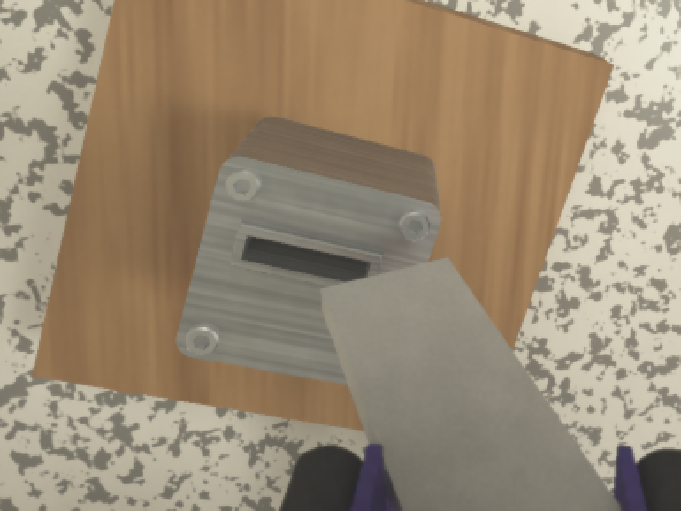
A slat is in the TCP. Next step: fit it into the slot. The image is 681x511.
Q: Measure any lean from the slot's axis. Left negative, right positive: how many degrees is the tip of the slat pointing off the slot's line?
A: -20°
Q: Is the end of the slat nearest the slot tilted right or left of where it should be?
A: left
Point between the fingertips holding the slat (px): (499, 489)
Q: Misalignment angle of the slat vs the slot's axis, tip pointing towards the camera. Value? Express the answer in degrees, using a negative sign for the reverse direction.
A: 4
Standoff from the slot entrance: 11 mm
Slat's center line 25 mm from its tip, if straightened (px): (382, 362)
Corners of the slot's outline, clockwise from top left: (247, 235), (371, 262), (364, 285), (240, 259)
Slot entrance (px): (307, 261)
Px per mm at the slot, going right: 4.9
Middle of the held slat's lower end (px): (387, 282)
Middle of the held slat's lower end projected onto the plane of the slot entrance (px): (388, 257)
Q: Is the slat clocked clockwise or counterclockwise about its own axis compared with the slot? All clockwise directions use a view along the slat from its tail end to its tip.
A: Counterclockwise
